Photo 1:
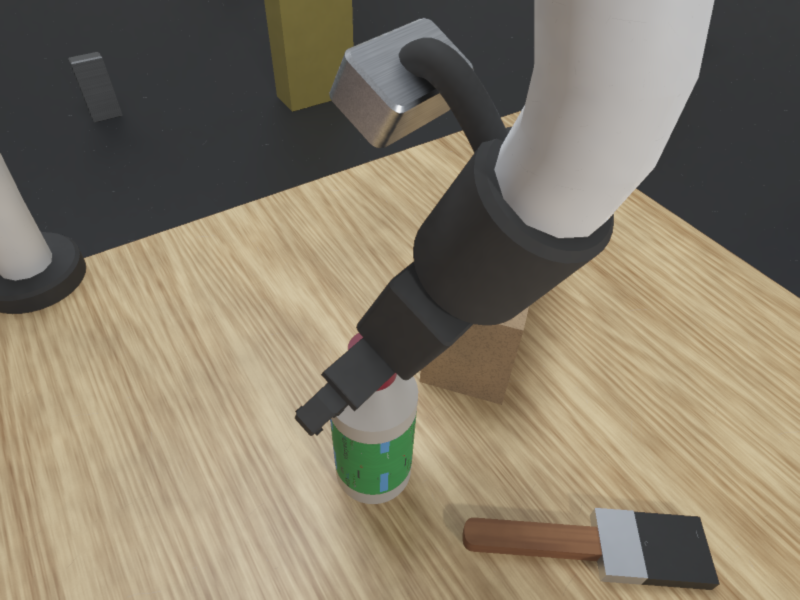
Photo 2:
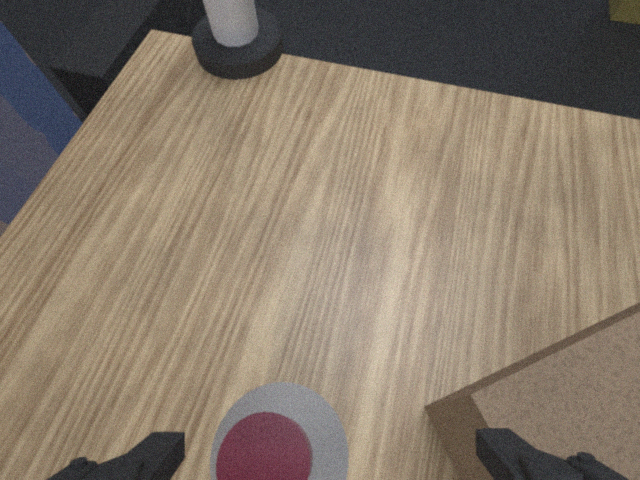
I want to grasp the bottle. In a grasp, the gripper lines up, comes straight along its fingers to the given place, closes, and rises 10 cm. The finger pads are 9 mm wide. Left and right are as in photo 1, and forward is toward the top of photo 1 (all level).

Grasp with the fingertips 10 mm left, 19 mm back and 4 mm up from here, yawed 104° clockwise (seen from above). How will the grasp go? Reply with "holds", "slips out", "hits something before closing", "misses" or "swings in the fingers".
holds
